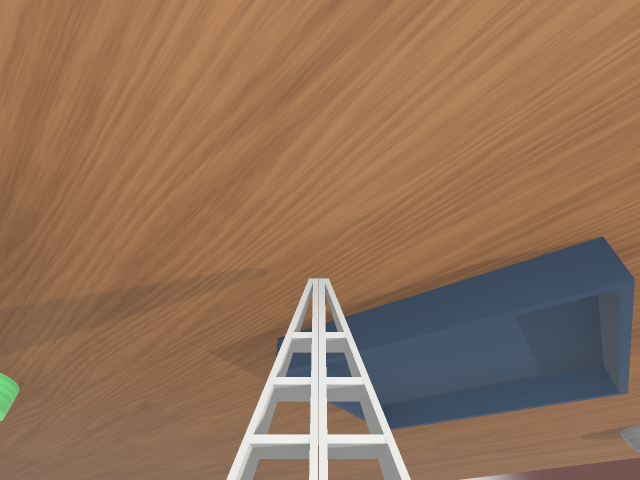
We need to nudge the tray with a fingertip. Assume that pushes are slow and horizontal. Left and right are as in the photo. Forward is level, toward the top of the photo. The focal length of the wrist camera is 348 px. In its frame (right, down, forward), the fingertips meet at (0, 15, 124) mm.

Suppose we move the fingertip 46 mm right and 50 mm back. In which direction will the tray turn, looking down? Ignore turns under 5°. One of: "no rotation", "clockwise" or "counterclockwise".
no rotation

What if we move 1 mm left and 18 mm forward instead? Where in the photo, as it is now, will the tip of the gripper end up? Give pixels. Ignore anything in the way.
(317, 250)
